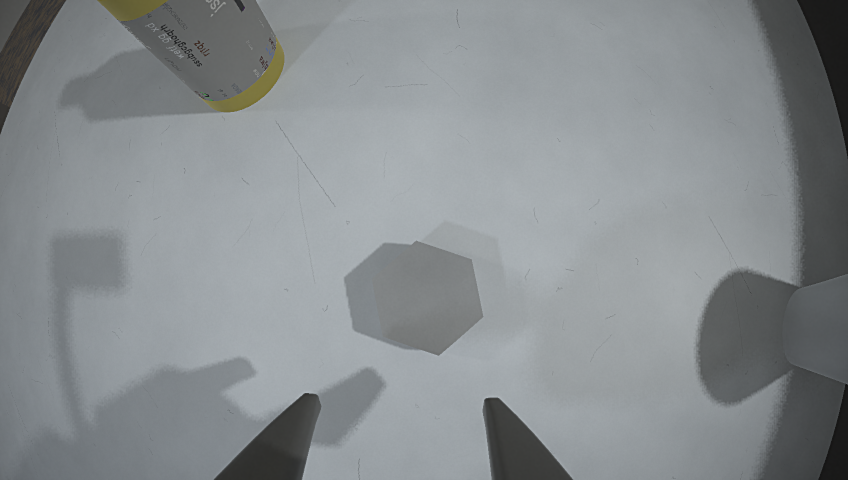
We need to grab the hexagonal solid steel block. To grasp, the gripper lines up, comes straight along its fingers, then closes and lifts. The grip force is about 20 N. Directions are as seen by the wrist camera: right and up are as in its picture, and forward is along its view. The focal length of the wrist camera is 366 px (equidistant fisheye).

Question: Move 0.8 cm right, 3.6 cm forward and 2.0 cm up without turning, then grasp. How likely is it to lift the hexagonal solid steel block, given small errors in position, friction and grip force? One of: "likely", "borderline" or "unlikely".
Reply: borderline

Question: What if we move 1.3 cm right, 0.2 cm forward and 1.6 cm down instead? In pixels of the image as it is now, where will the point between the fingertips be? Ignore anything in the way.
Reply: (434, 440)

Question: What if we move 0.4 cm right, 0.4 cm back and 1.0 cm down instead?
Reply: (412, 435)
